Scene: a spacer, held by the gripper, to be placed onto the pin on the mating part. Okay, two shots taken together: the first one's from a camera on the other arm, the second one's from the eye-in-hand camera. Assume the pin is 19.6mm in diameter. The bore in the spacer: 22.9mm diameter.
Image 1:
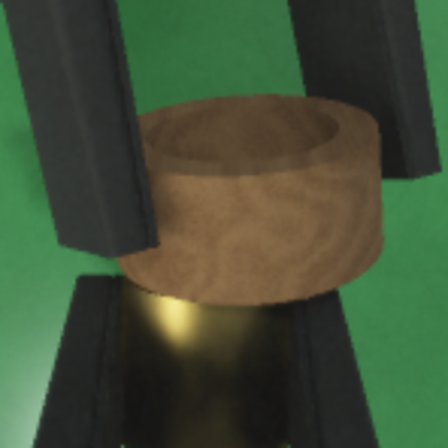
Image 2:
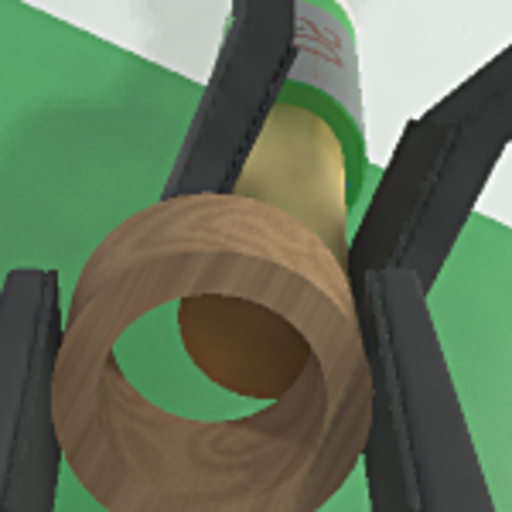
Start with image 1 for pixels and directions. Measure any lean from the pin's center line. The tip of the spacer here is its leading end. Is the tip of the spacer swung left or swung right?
It's swung right.
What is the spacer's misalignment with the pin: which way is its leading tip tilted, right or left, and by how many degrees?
Right, 4 degrees
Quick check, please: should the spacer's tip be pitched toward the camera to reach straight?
Yes
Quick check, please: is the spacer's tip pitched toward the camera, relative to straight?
No
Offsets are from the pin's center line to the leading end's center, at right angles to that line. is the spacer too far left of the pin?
no
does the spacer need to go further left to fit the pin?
yes
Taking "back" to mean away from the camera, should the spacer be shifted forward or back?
forward
